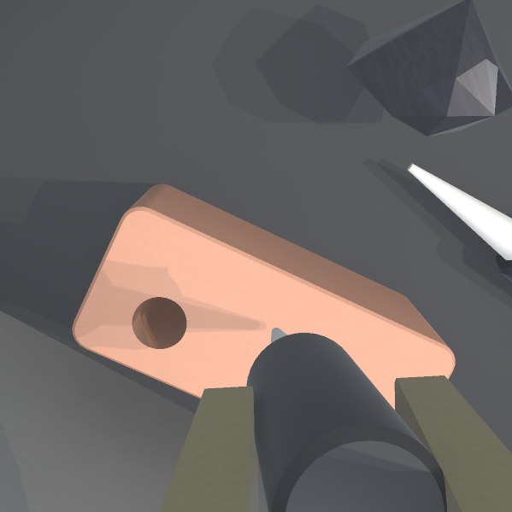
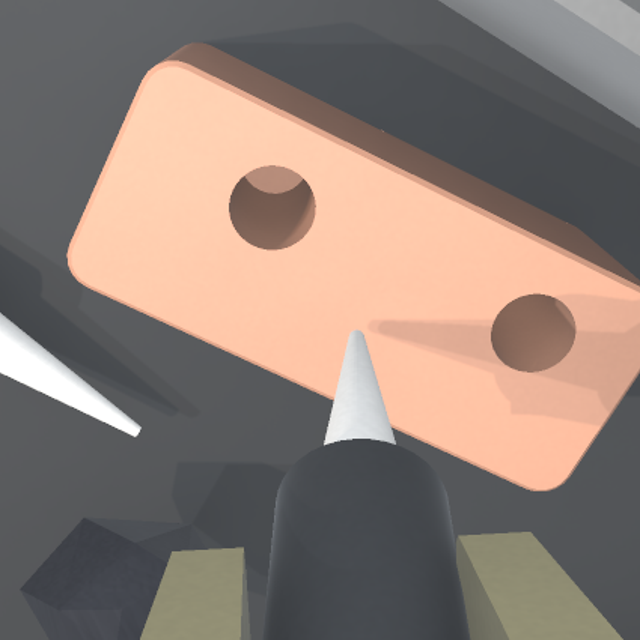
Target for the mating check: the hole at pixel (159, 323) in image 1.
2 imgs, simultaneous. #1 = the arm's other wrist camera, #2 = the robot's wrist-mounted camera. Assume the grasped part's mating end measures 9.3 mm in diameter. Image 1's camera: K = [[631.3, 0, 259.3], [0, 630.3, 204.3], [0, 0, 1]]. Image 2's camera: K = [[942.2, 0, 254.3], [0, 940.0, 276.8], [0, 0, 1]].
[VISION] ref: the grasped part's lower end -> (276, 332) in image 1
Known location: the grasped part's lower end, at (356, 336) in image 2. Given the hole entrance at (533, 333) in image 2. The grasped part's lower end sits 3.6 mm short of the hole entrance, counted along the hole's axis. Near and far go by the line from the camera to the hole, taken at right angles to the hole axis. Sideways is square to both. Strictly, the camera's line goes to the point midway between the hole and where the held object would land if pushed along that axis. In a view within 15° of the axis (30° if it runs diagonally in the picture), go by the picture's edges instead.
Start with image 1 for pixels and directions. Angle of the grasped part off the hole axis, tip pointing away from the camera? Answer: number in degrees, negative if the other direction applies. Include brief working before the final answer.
Tip at (276, 332)
50 mm back along its center line: (325, 437)
If it were straight, that would be at (301, 492)
The difference has a component of 54.7 px toward the camera
At about 8.19 px/mm, that's 54.7 / 8.19 = 6.7 mm
Its back end leans asin(6.7 / 50) = 8° that way, so its tip points away from the camera
Answer: +8
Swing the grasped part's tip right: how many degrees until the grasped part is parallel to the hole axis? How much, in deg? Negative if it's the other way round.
+2
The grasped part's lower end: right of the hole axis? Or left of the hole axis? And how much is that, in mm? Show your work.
Tip at (276, 332), hole at (159, 323)
Gap along the axis ≈ 3.6 mm
Pushed straight in, it lands at (275, 325)
Its miss has a component of 115.4 px right
Scale that way ≈ 5.11 px/mm
Offset = 115.4 / 5.11 = 22.6 mm
Answer: 22.6 mm right
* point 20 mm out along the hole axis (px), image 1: (144, 365)
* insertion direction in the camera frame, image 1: [-0.03, -0.16, 0.99]
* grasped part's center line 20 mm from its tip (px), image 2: (359, 428)
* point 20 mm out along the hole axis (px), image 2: (580, 401)
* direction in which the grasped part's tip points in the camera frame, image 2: [0.08, -0.42, 0.90]
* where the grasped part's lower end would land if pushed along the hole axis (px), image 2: (354, 326)
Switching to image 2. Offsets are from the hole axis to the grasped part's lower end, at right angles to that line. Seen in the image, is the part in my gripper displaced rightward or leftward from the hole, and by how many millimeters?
Leftward, 20.0 mm
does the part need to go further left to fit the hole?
no
